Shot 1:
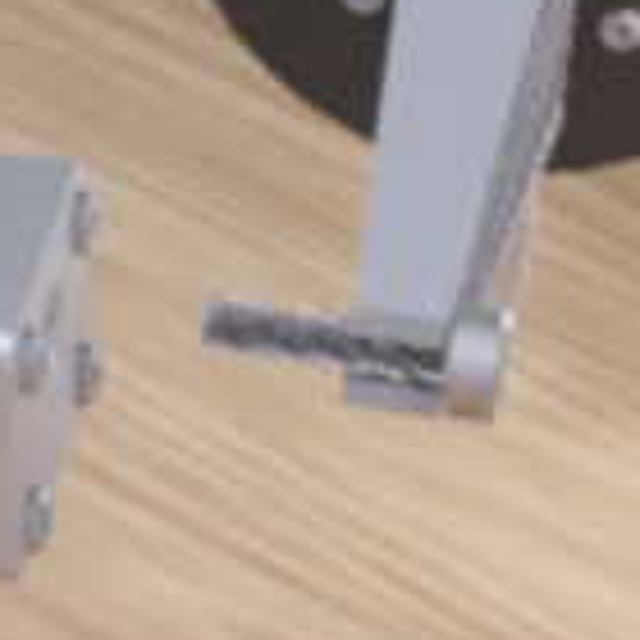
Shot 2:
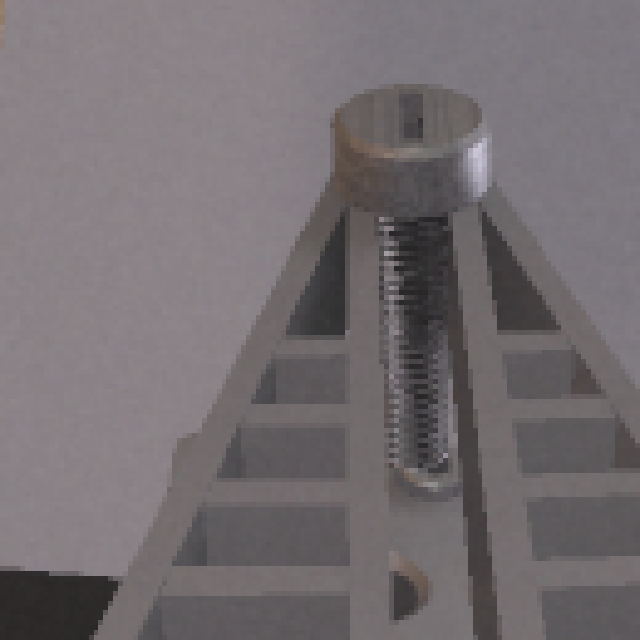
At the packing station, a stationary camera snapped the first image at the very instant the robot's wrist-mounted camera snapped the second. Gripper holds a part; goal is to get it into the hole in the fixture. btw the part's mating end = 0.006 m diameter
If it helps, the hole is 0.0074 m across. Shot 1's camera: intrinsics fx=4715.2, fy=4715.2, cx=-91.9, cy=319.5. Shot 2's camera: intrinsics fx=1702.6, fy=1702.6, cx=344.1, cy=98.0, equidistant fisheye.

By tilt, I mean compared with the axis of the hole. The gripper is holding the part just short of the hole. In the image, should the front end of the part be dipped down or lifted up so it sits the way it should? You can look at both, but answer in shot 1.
down

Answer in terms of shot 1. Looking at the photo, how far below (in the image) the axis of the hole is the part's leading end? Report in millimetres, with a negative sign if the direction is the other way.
-1.7

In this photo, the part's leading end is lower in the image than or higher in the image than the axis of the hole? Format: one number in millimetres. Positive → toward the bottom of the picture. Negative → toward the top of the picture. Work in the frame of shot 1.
-1.7

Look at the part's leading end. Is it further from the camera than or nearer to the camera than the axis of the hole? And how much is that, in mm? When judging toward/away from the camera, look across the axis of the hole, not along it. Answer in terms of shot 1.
0.3 mm nearer

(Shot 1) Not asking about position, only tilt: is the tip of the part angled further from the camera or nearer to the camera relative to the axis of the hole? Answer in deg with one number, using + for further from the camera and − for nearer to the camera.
-3
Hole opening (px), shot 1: [53, 326]
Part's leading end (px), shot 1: [205, 322]
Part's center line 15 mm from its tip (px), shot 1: [354, 345]
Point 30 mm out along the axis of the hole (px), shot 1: [350, 351]
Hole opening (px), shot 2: [375, 586]
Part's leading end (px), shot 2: [411, 450]
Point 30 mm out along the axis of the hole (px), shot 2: [408, 289]
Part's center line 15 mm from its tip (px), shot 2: [411, 292]
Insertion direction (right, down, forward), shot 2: [-0.07, 0.90, 0.43]
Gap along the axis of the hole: 15.3 mm
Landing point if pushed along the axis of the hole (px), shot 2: [394, 592]
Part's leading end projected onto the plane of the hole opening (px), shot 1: [54, 309]

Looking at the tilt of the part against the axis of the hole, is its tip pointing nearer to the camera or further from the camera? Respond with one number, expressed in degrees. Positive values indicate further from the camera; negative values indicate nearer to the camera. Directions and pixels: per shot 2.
1
